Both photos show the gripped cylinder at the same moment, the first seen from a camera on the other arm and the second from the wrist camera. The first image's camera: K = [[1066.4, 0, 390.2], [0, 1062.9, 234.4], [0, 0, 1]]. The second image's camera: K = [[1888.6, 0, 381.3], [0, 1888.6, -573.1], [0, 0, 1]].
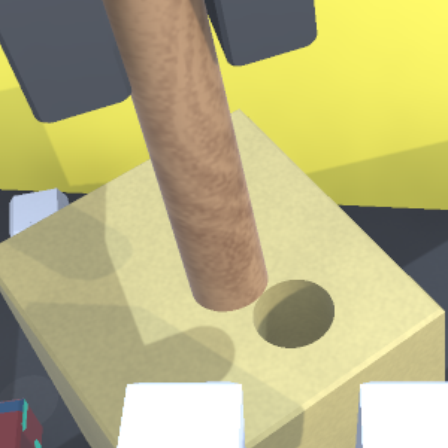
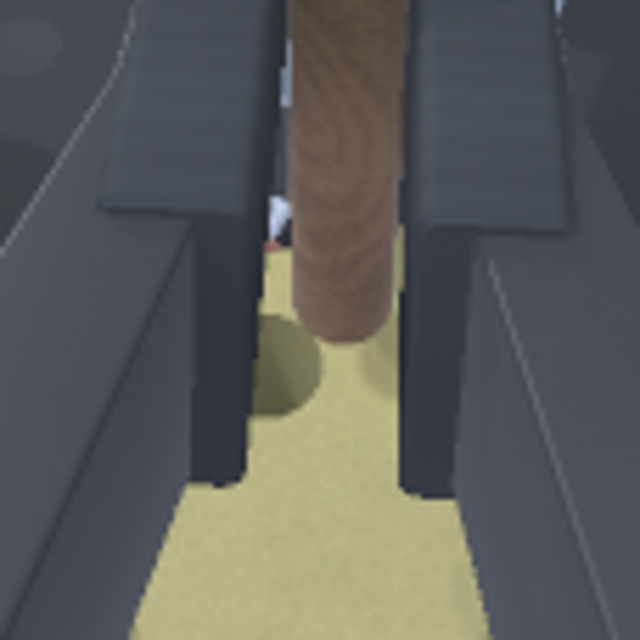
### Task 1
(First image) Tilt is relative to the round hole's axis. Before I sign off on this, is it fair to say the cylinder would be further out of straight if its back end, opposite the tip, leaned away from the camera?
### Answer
Yes
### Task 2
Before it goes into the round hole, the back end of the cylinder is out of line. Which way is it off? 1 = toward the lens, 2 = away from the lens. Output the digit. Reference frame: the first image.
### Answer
2
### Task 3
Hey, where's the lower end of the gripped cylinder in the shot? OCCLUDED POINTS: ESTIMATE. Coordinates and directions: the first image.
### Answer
[230, 286]
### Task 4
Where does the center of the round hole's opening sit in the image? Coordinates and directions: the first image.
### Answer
[293, 313]
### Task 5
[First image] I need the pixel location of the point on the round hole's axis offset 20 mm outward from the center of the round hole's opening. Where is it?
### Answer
[274, 217]
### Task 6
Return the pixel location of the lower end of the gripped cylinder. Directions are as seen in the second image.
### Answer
[343, 298]
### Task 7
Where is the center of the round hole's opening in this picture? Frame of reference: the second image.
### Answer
[266, 365]
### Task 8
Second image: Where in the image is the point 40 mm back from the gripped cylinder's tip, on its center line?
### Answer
[347, 37]
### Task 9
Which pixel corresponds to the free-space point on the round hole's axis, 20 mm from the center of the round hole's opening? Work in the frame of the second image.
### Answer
[268, 223]
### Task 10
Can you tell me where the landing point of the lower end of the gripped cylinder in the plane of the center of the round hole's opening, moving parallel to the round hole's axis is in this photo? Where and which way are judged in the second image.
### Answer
[339, 368]
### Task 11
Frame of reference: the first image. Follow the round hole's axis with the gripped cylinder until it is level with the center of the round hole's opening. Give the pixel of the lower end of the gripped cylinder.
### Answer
[243, 331]
